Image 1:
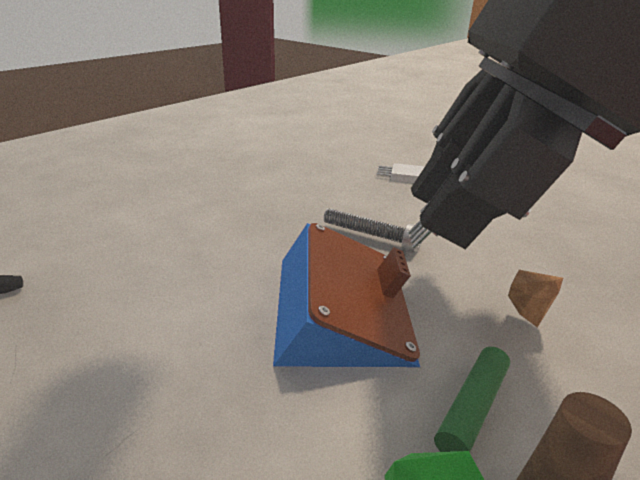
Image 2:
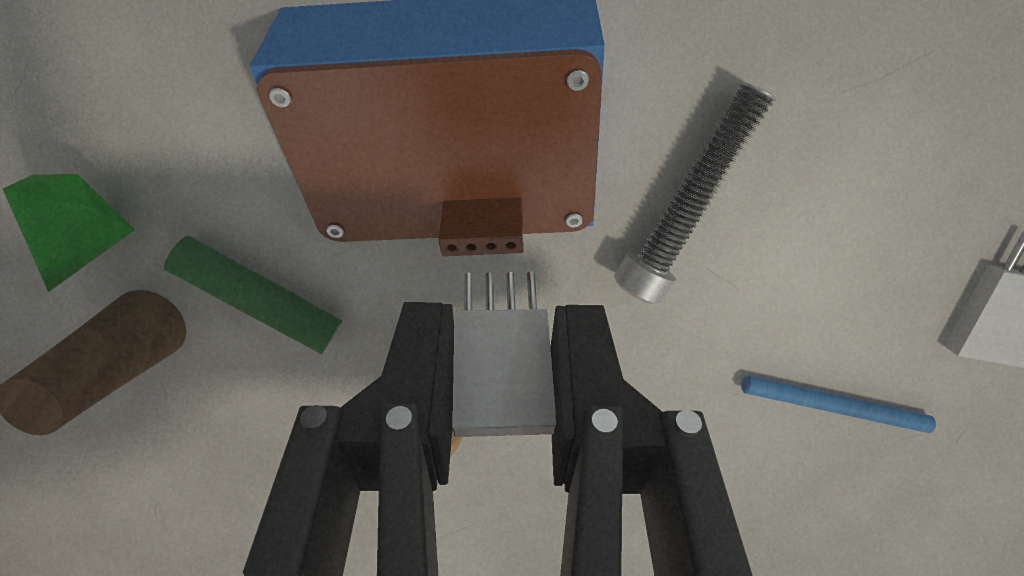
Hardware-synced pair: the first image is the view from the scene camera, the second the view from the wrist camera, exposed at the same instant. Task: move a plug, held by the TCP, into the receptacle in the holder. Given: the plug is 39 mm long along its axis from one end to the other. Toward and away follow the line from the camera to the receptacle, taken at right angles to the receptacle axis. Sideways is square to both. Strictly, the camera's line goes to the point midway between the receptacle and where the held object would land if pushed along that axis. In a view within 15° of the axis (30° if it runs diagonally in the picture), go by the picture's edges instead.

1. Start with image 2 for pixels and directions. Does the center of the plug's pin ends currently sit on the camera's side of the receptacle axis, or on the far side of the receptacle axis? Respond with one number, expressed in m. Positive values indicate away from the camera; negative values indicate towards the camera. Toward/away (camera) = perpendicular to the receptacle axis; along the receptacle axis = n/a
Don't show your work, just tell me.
-0.0007
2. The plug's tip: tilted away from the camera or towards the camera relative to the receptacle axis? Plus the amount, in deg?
10° towards
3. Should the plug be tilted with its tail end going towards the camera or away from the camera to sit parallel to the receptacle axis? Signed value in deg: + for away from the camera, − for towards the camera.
-10
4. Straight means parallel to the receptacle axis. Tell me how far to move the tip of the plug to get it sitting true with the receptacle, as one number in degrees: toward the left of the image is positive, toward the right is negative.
-3°
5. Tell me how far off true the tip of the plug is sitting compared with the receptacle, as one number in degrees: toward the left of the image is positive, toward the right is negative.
3°
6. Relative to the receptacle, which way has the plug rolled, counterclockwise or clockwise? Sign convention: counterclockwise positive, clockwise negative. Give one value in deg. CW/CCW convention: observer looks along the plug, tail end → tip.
-5
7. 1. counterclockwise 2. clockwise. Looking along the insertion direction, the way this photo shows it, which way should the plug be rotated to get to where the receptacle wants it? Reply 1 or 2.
1
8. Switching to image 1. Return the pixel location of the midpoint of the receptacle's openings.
[402, 260]
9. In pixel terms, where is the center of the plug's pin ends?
[411, 240]
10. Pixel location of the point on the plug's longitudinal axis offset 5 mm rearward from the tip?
[418, 232]
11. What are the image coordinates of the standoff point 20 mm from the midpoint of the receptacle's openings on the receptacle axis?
[426, 228]
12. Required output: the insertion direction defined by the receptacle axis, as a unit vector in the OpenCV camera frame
[-0.48, 0.76, 0.44]
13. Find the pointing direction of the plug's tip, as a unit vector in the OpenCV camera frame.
[-0.63, 0.69, 0.36]
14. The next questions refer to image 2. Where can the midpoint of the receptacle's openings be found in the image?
[481, 247]
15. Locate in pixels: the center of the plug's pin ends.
[499, 274]
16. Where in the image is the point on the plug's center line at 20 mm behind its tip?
[502, 349]
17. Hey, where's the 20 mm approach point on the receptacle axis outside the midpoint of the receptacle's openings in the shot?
[477, 308]
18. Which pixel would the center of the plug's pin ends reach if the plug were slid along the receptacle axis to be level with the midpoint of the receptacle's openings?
[500, 246]
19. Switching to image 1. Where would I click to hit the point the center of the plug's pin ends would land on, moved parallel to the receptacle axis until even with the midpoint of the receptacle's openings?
[400, 254]
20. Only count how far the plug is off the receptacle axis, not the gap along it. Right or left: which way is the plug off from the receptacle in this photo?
It's off to the left.
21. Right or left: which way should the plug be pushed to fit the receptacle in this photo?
It should be pushed to the right.
